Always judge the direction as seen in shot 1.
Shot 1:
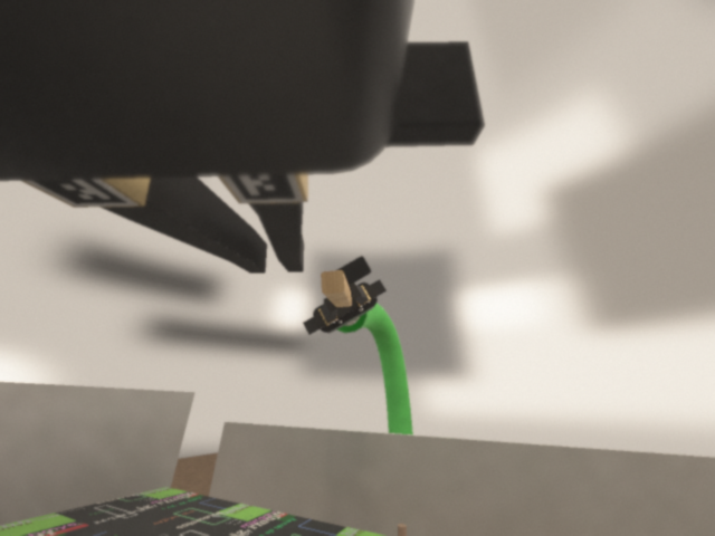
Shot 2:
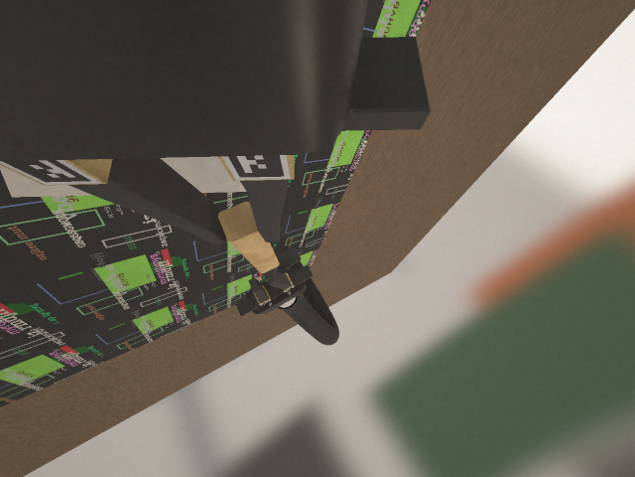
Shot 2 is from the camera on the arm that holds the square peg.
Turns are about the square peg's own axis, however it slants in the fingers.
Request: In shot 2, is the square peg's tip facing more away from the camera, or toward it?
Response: away
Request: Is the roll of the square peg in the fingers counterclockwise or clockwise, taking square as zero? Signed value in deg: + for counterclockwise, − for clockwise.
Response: -25
